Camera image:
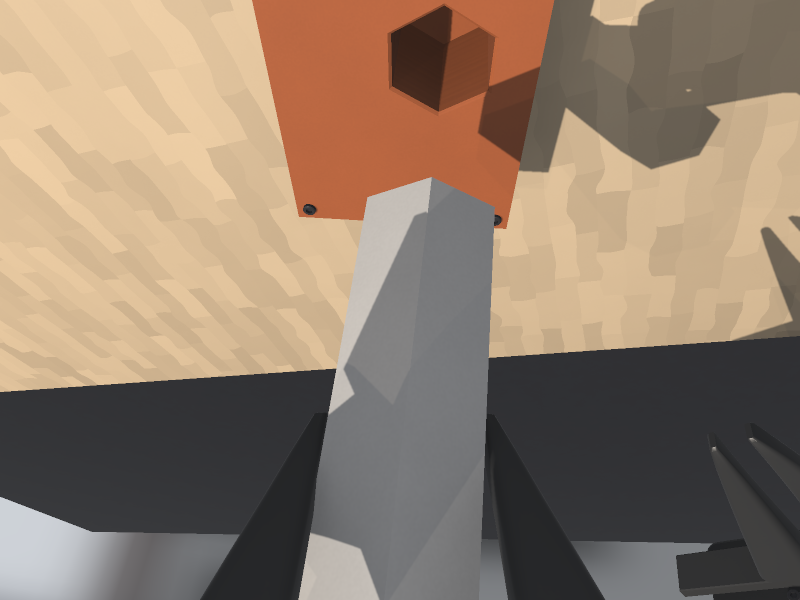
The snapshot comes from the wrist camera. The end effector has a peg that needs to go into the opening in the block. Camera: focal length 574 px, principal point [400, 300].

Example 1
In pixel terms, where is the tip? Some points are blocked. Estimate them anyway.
[430, 220]

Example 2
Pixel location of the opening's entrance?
[441, 64]

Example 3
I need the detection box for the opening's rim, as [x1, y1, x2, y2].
[390, 10, 494, 111]

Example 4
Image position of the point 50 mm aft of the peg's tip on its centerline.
[409, 405]

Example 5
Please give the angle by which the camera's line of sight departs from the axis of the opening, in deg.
32°

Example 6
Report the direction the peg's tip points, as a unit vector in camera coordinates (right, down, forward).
[0.11, -0.86, 0.49]

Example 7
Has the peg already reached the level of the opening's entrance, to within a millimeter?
No

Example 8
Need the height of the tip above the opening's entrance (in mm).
65.2 mm

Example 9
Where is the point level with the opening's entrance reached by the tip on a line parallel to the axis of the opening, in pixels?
[441, 73]

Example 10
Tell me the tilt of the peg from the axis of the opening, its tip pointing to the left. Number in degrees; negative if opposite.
-1

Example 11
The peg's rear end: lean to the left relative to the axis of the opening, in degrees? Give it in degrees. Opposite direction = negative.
+1

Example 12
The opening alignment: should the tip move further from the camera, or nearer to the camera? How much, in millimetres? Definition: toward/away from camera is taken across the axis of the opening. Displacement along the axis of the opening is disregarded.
Nearer, 3.0 mm

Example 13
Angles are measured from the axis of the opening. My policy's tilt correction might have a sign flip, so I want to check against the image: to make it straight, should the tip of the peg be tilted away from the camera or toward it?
The tip should be tilted away from the camera.

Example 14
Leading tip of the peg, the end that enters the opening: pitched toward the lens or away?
Toward the lens
